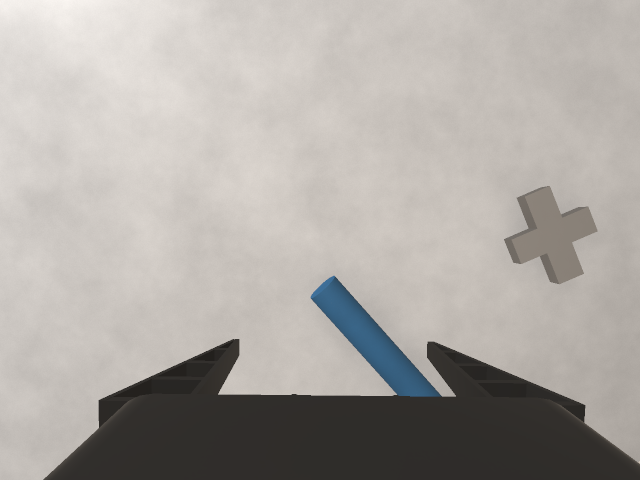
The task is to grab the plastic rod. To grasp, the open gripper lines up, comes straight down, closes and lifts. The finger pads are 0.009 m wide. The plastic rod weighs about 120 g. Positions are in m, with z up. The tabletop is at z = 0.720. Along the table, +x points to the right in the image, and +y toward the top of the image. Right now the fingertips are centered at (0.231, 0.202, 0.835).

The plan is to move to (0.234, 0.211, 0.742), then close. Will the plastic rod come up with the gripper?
No.

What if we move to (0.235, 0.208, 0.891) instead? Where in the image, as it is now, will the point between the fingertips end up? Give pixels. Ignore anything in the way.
(351, 396)

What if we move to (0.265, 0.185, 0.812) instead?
(383, 357)

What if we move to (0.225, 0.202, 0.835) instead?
(323, 348)

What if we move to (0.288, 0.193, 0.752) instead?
(394, 317)
